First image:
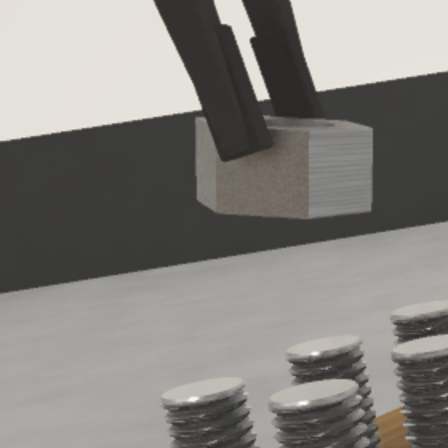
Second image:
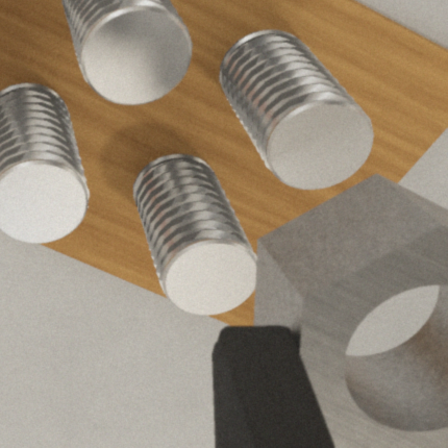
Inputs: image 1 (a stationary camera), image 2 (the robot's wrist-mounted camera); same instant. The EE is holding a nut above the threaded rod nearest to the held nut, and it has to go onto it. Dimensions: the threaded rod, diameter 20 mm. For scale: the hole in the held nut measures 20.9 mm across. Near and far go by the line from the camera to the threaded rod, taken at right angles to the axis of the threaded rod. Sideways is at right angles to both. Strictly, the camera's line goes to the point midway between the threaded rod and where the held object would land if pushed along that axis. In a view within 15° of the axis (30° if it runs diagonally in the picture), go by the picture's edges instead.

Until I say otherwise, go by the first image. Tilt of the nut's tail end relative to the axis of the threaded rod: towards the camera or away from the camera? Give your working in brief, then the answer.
If it were straight, the nut would be seen about 86° from end-on
It's seen about 82° from end-on
Its tail end leans 86 - 82 = 4° towards the camera, so its leading end points away from the camera
So: Towards

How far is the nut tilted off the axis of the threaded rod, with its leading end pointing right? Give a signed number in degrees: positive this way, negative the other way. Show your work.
Leading end at [283, 206]
10 mm back along its center line: [283, 157]
If it were straight, that would be at [274, 158]
The difference has a component of 9.4 px right
At about 4.91 px/mm, that's 9.4 / 4.91 = 1.9 mm
Its tail end leans asin(1.9 / 10) = 11° that way, so its leading end points left
So: -11

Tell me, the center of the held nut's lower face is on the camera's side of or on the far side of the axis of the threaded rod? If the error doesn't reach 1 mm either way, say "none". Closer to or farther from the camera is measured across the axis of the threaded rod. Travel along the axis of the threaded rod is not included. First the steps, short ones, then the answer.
The first image: leading end at [283, 206], threaded rod at [312, 390]
The second image: leading end at [365, 292], threaded rod at [320, 147]
Let g be the gap along the axis, d the offset away from the first image's camera, and s the offset to the right in the first image
s ≈ 1.4 mm
In the first image it looks 38.7 mm out along the axis: 0.98 g + 0.21 d = 38.7
In the second image it looks -6.6 mm across the axis (right is positive): -0.94 d + 0.34 s = -6.6
Solving: g = 37.9 mm, d = 7.5 mm
So: Far side

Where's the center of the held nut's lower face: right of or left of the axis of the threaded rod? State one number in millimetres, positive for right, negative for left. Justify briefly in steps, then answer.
Leading end at [283, 206], threaded rod at [312, 390]
Gap along the axis ≈ 37.9 mm
Pushed straight on, it lands at [317, 382]
Its miss has a component of 6.4 px right
Scale that way ≈ 4.76 px/mm
Offset = 6.4 / 4.76 = 1.3 mm
So: 1.3
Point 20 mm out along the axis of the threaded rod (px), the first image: [294, 297]
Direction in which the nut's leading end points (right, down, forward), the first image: [-0.05, 0.96, 0.28]
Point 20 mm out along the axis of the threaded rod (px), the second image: [367, 212]
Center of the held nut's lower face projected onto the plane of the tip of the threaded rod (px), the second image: [278, 153]

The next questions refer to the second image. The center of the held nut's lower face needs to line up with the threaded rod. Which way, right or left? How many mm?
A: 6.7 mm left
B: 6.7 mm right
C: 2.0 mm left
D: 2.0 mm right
B

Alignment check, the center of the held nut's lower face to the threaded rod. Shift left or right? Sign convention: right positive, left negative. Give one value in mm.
6.7
